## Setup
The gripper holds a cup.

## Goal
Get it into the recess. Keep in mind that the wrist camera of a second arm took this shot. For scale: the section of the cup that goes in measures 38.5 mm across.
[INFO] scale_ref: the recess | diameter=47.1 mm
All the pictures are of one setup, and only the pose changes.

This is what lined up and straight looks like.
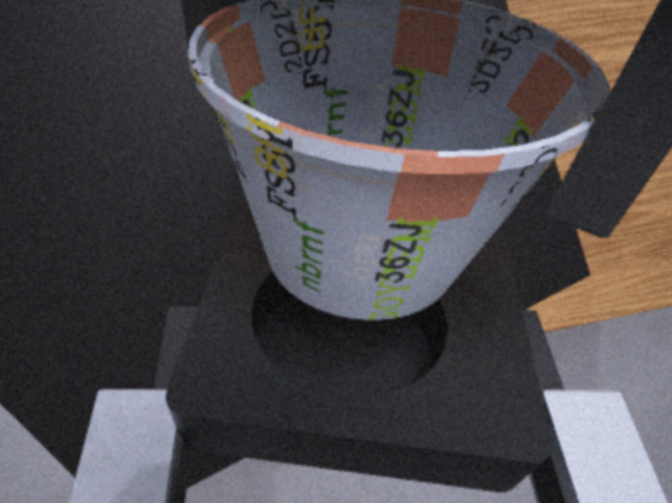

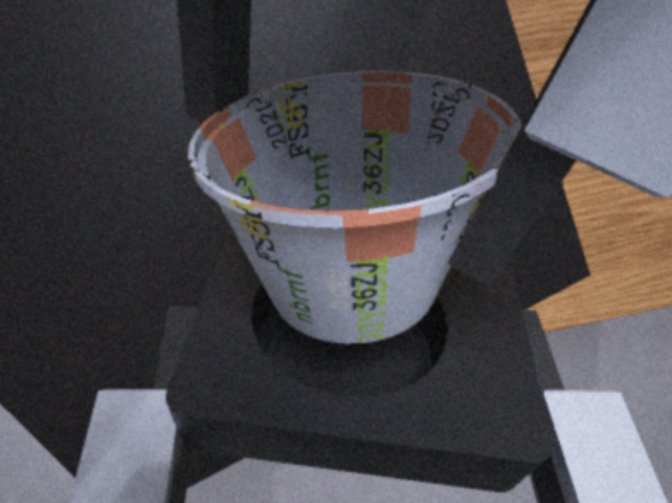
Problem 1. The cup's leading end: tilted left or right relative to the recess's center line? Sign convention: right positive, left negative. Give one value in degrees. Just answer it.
+8
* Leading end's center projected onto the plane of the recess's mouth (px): (350, 298)
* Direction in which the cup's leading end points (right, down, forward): [0.09, 0.67, 0.74]

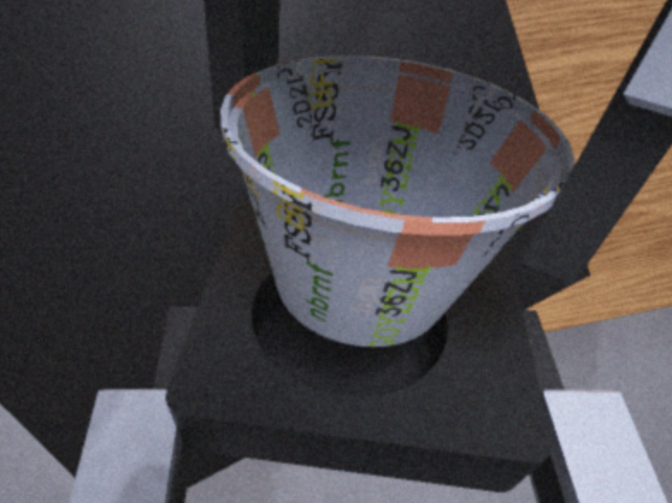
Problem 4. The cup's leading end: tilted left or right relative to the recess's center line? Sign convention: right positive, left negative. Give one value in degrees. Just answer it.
-1
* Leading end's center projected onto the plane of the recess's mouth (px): (356, 306)
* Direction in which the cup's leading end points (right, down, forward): [-0.08, 0.63, 0.77]

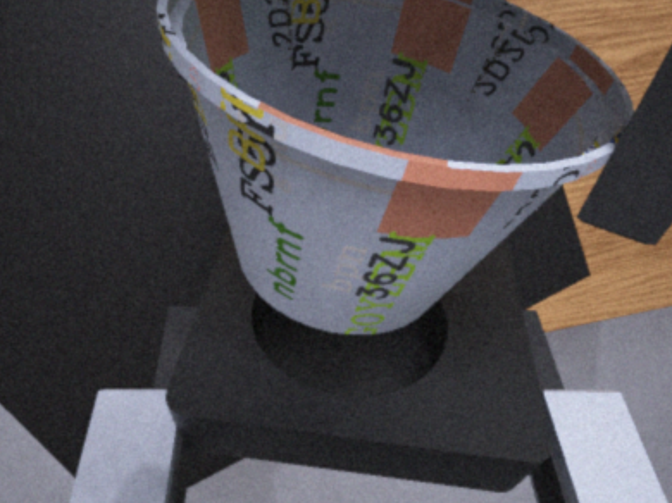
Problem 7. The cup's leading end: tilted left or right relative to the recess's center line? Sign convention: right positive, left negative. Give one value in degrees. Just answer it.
-6
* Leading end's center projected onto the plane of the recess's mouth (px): (330, 334)
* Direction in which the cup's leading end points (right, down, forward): [-0.15, 0.58, 0.80]

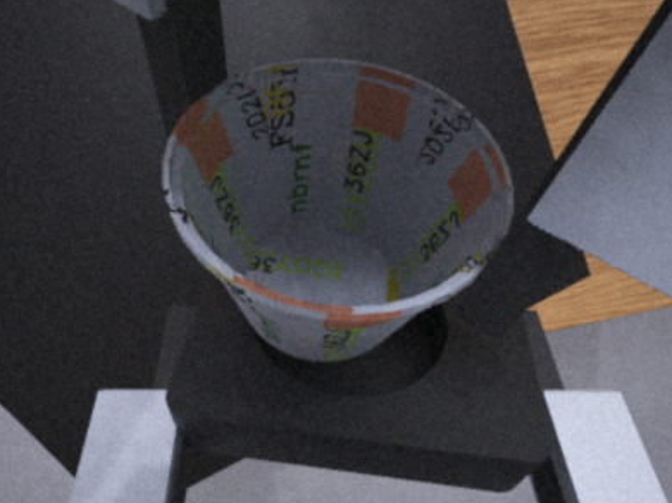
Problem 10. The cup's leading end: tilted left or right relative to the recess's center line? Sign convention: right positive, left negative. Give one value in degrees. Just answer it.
-2
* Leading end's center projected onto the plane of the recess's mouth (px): (320, 300)
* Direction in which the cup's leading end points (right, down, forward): [-0.06, 0.44, 0.89]

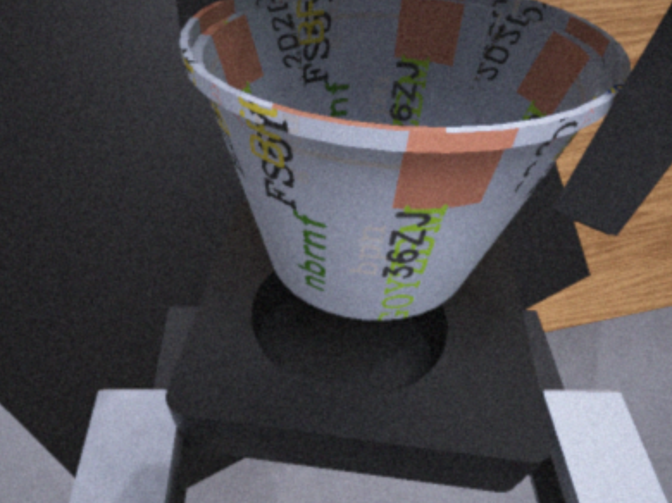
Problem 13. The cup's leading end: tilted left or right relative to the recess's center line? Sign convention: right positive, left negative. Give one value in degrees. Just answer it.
+2
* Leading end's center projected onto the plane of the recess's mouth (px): (353, 322)
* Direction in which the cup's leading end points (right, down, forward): [-0.01, 0.63, 0.78]

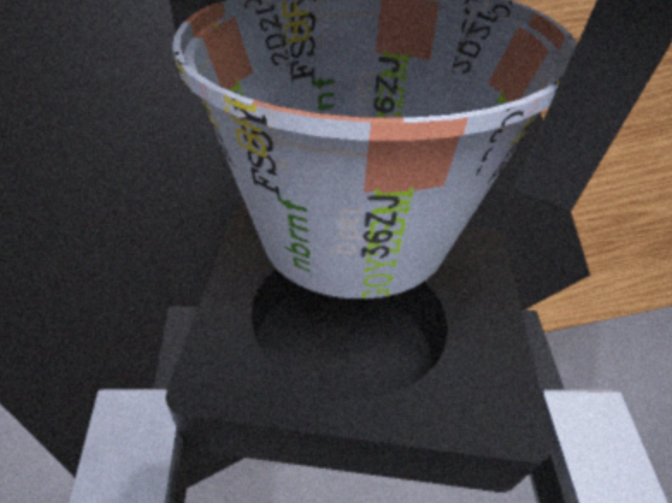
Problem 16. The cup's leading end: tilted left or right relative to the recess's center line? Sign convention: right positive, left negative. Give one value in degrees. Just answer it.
+3
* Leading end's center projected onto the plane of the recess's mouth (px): (343, 299)
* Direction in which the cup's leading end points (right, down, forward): [0.01, 0.62, 0.78]
